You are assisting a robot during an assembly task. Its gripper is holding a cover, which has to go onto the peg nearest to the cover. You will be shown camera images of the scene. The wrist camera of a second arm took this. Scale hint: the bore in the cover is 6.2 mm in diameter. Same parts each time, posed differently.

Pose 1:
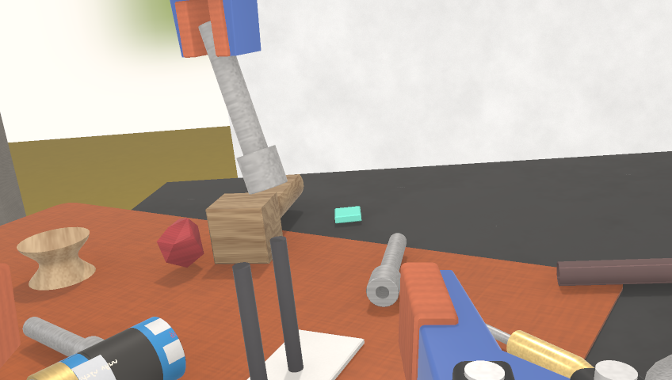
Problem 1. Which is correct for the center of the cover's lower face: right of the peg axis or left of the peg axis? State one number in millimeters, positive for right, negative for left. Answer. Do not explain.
-0.8
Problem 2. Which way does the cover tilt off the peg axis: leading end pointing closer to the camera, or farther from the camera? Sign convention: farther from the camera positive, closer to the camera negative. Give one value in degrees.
-12.8
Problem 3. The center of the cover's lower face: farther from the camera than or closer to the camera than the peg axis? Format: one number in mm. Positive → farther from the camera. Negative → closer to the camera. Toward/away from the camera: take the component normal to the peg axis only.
+5.8
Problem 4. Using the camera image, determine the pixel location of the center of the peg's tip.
(277, 239)
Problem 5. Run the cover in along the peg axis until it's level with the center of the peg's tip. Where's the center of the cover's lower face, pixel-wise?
(275, 234)

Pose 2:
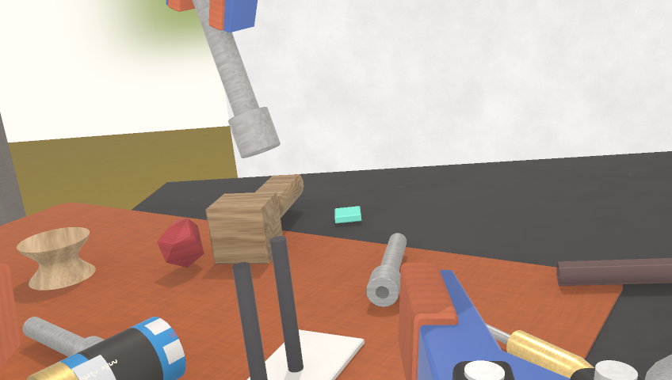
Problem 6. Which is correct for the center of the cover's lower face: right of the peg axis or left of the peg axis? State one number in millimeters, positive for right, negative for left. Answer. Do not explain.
-1.6
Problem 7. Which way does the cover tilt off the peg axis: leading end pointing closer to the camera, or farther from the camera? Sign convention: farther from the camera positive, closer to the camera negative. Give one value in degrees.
-18.0
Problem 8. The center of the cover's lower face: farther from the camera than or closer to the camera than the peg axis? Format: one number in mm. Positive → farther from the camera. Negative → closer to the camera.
+4.1
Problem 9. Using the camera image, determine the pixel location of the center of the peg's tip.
(277, 239)
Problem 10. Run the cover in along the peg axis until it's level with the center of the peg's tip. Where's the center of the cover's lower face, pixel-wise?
(273, 235)

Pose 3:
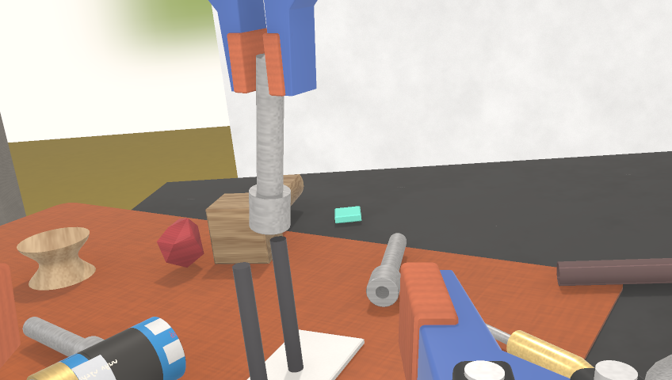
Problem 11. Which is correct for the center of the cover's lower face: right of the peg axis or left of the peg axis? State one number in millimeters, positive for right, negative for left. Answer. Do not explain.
-2.2
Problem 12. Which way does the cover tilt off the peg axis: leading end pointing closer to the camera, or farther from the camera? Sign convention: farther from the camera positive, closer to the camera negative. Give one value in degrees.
+7.7
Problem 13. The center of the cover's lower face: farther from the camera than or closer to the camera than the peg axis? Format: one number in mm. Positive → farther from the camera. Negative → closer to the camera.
+2.1
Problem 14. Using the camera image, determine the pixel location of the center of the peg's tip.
(277, 239)
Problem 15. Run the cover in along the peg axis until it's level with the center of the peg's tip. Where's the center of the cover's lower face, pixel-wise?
(271, 237)

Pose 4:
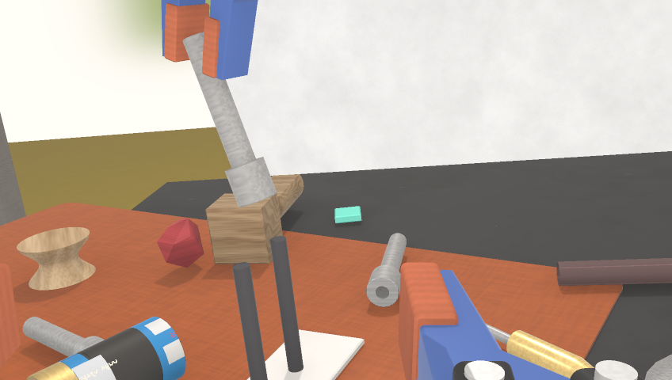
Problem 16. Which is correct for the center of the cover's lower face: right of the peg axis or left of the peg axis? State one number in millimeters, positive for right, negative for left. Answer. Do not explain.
-5.1
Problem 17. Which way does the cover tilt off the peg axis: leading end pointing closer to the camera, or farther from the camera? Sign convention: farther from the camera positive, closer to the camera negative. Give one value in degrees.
-11.2
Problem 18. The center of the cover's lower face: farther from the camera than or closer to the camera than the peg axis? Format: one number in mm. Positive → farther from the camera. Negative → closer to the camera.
+5.3
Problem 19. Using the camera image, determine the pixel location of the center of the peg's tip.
(277, 239)
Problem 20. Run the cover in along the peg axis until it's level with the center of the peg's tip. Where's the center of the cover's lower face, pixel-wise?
(263, 236)

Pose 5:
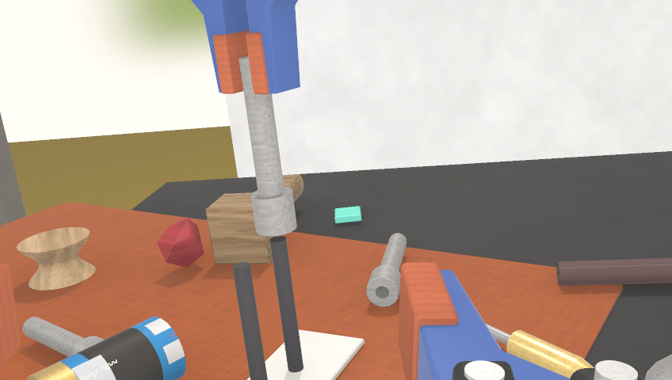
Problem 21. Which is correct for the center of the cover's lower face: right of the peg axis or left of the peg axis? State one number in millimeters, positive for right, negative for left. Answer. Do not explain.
0.0
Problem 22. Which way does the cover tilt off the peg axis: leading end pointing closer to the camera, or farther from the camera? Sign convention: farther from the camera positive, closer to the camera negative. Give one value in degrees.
0.0
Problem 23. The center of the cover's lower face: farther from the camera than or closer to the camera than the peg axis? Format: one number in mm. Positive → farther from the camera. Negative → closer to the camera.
0.0
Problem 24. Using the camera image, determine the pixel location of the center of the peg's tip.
(277, 239)
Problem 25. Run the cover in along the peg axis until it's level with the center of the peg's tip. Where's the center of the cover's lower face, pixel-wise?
(277, 239)
